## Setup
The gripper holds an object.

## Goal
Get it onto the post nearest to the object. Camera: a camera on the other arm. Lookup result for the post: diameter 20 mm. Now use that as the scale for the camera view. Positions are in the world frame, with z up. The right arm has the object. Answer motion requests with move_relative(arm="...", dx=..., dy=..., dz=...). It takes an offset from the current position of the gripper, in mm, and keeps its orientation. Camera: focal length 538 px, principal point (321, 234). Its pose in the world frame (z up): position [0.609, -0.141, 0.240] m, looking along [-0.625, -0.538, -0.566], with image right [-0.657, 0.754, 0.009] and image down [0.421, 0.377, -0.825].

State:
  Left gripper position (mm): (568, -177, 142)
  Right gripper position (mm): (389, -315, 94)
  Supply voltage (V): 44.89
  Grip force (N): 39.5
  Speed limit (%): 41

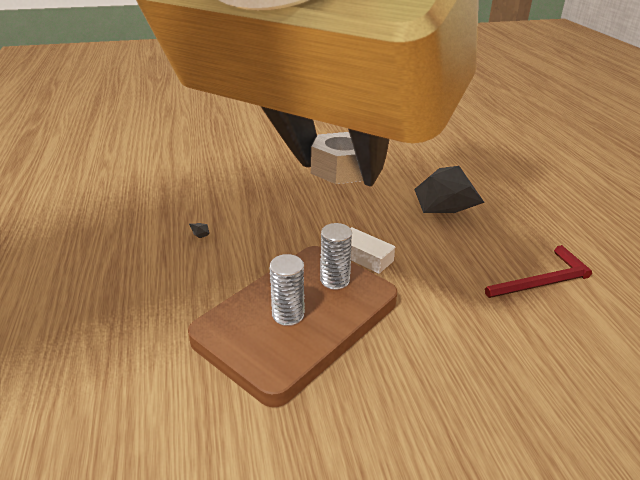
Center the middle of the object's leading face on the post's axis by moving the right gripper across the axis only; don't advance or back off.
move_relative(arm="right", dx=3, dy=0, dz=0)
